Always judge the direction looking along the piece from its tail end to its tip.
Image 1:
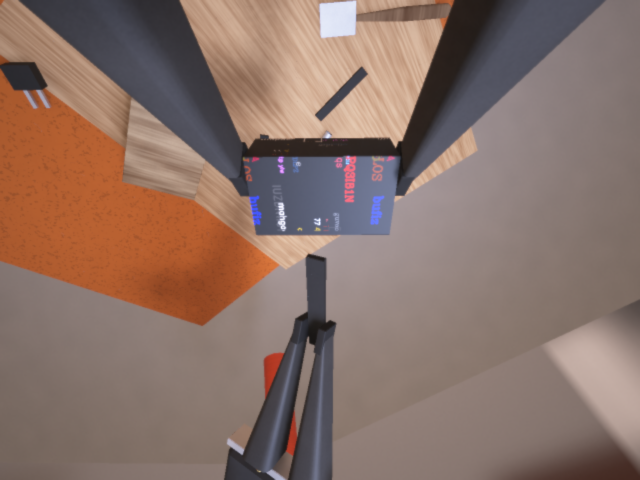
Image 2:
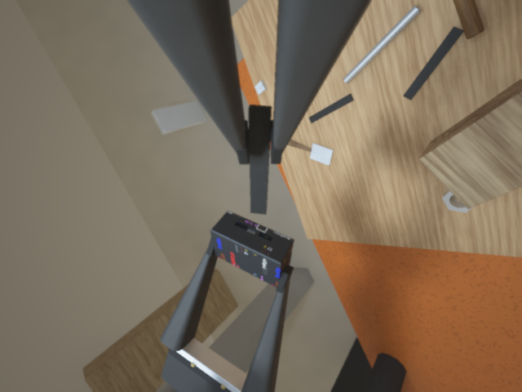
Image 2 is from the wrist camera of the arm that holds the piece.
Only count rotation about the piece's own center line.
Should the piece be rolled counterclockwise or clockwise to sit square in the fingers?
Counterclockwise
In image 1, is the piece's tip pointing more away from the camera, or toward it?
Toward
